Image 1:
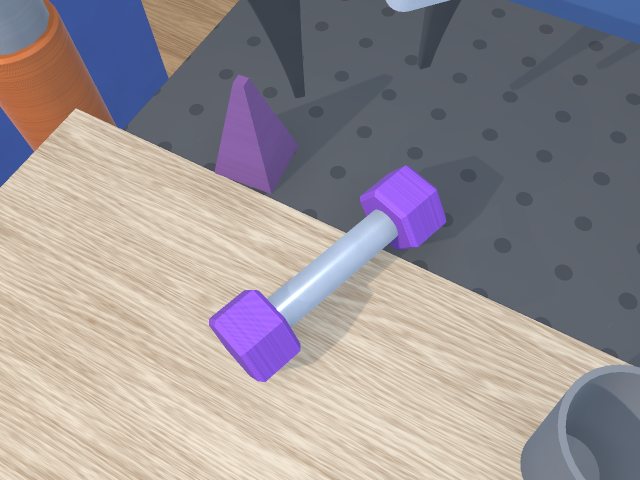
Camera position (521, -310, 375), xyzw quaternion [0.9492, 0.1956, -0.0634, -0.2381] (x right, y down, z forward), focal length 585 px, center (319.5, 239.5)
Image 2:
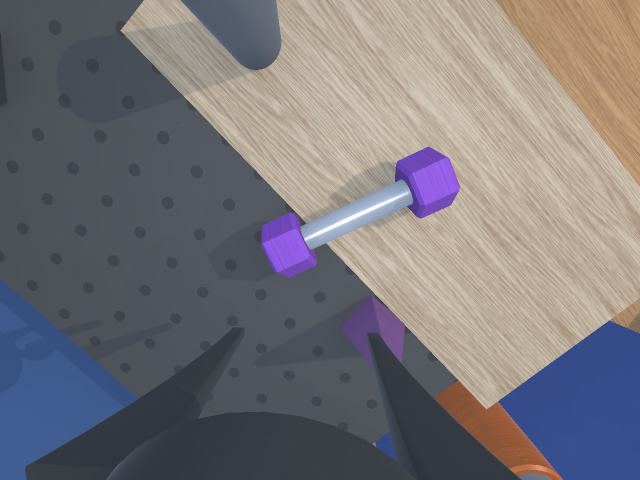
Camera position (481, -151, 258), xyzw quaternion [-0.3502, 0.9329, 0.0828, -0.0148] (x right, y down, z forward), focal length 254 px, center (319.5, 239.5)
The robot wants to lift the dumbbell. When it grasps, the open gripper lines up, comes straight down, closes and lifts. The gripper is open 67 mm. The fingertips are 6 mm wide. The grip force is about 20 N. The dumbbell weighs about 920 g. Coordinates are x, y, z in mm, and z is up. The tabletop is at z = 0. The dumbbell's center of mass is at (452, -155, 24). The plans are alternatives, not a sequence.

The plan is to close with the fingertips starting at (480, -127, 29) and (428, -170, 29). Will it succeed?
No

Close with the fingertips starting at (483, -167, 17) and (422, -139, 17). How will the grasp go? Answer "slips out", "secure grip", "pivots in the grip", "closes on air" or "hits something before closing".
secure grip

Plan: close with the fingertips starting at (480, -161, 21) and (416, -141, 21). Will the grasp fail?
No

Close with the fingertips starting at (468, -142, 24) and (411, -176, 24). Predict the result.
A finger hits the dumbbell on the way in.

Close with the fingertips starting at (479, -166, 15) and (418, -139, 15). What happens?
It's held firmly, and lifts cleanly.
